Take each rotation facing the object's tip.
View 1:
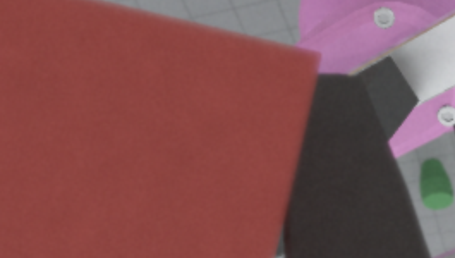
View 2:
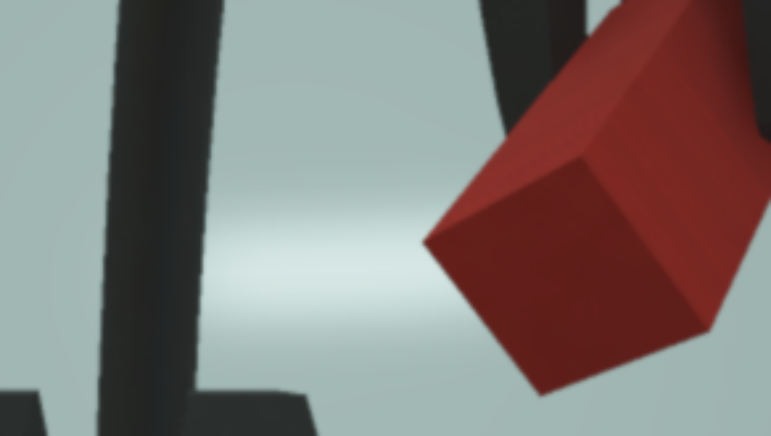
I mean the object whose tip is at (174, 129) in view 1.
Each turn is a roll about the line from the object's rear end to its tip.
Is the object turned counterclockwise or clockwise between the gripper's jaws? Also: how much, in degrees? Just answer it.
counterclockwise, 13.5 degrees
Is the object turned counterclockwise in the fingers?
yes
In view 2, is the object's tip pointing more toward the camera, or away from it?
toward
